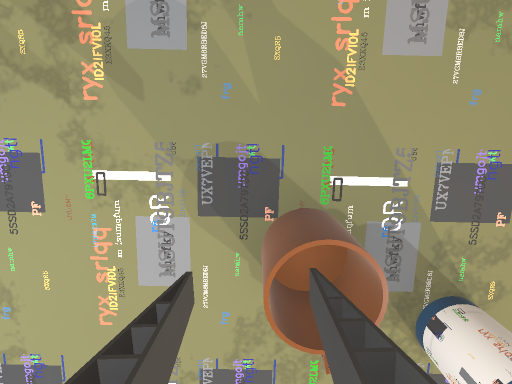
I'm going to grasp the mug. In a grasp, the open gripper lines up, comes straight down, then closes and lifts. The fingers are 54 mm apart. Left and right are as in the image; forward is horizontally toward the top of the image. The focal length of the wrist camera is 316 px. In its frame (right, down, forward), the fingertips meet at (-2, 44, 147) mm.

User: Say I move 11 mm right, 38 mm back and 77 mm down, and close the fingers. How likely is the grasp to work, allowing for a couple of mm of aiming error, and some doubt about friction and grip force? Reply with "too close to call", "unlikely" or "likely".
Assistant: likely
